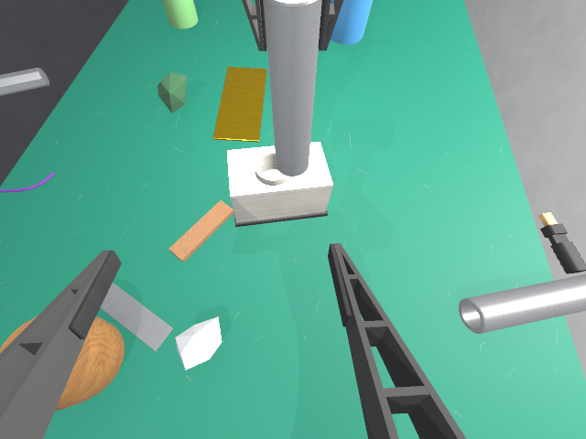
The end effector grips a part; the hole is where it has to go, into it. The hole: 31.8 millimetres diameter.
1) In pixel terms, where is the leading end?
(292, 163)
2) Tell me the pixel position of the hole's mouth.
(273, 166)
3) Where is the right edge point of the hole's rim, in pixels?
(289, 166)
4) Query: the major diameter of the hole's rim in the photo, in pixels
34 px
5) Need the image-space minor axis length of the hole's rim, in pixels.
26 px
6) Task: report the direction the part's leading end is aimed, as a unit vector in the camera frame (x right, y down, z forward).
[0.02, 0.48, 0.88]
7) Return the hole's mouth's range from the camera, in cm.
26.6 cm
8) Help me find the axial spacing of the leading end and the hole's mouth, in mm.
1 mm
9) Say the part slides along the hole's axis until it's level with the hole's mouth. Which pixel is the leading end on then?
(292, 164)
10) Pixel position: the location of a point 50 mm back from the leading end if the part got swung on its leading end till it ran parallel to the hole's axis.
(295, 120)
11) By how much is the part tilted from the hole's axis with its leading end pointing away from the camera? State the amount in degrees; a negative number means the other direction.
2
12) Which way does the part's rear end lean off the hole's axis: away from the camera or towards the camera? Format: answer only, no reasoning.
towards
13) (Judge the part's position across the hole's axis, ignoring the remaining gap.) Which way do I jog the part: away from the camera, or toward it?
toward
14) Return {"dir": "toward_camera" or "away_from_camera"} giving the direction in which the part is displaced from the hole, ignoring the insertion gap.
{"dir": "away_from_camera"}
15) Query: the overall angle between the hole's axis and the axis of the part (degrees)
3°
